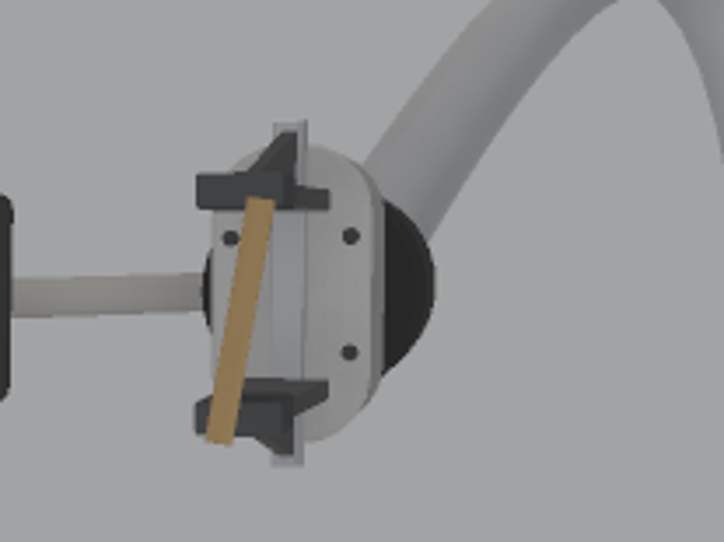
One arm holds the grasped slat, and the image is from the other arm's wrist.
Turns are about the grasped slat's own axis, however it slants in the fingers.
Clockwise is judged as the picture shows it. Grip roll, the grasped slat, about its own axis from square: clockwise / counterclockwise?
Clockwise
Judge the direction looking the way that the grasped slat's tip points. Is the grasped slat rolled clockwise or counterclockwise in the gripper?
Counterclockwise
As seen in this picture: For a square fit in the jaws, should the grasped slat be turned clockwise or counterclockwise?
Counterclockwise
